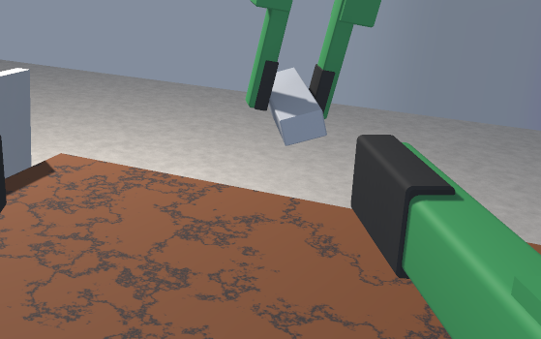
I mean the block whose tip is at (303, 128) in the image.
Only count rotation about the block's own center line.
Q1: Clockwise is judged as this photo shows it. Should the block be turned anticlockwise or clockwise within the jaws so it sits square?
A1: Clockwise
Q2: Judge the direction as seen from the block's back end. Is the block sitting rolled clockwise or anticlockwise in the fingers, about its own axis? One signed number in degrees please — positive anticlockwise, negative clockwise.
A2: -27
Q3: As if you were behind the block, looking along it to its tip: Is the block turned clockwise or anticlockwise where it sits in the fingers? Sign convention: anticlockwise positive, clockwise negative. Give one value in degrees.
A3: -27
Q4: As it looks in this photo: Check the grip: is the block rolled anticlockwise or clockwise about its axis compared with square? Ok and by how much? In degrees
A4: Anticlockwise, 27°
